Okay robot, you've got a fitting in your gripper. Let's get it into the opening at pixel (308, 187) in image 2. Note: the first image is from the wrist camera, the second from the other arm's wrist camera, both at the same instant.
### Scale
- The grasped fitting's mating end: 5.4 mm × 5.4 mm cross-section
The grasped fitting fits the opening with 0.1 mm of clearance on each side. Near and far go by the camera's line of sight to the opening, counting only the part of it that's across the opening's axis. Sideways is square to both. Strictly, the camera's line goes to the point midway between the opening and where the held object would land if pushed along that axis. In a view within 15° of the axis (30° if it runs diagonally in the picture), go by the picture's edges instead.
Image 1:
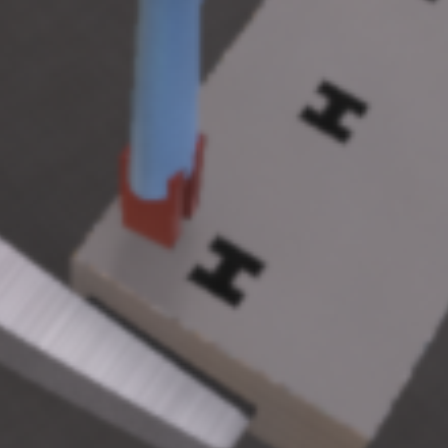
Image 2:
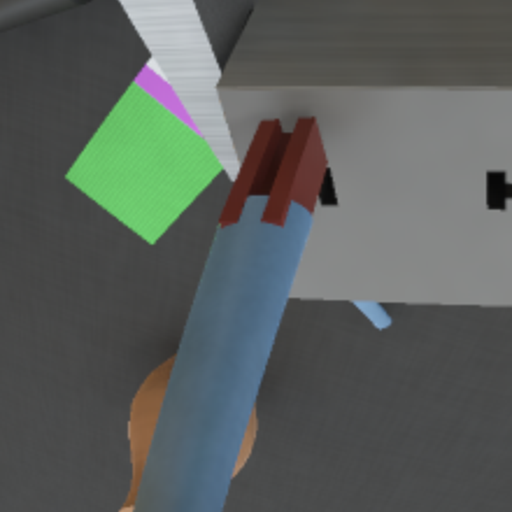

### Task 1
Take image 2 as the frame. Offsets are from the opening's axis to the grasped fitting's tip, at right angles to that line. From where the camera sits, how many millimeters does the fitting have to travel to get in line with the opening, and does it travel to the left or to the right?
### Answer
2.6 mm, to the right
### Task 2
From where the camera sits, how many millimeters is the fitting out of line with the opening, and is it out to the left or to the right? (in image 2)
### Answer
2.6 mm, to the left
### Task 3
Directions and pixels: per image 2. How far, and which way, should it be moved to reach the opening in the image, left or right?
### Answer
2.6 mm right
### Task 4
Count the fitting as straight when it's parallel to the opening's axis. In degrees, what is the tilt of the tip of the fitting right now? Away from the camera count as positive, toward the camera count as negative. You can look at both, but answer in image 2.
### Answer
+3°
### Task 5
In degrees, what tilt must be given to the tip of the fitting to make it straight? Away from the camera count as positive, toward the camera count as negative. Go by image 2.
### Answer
-3°
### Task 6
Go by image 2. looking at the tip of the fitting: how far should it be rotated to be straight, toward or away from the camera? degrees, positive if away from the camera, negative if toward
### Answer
-3°
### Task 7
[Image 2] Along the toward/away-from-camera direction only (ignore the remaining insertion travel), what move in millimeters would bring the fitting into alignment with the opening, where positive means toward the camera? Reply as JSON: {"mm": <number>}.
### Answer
{"mm": -7.6}
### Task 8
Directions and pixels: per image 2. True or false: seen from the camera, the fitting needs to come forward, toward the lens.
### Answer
False
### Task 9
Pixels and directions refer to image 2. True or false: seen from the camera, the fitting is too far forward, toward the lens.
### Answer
True
